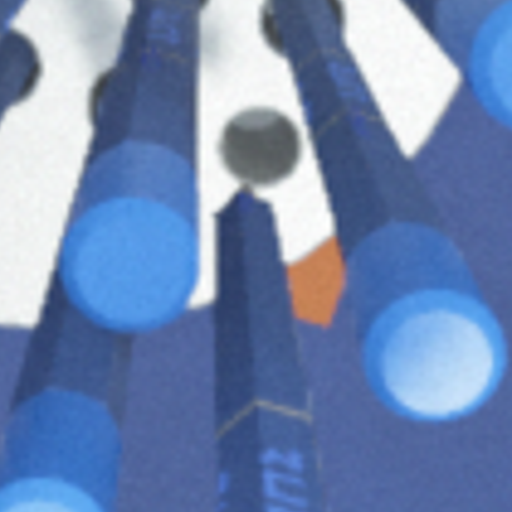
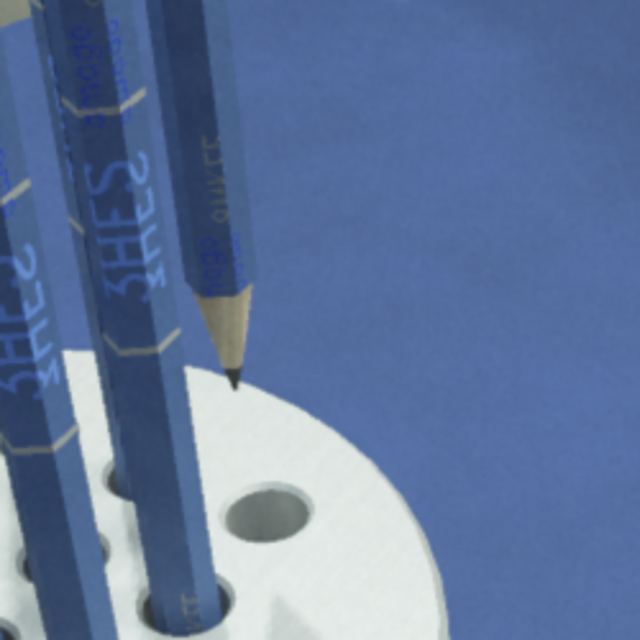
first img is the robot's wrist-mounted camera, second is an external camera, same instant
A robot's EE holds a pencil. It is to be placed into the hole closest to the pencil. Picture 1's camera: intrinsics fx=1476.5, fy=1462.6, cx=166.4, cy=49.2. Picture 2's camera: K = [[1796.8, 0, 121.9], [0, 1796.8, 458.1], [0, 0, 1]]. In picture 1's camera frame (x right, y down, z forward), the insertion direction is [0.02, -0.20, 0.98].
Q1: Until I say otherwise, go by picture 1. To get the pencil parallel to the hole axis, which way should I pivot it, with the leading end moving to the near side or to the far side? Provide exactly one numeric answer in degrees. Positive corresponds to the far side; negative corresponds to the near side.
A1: 0
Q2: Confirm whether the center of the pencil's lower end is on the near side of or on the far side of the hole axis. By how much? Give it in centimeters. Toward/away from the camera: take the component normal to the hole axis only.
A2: near side, 0.1 cm
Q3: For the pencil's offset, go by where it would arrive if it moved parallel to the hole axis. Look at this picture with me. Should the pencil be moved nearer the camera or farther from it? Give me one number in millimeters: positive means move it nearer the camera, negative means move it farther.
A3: -1 mm
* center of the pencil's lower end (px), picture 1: (242, 184)
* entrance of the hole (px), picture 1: (260, 147)
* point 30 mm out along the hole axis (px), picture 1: (270, 211)
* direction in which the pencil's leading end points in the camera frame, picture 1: [0.02, -0.20, 0.98]
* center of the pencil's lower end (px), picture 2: (235, 389)
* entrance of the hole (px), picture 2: (266, 511)
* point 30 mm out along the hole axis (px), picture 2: (243, 321)
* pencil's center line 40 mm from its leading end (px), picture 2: (197, 92)
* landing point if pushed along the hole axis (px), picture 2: (252, 526)
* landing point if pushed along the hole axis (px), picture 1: (238, 140)
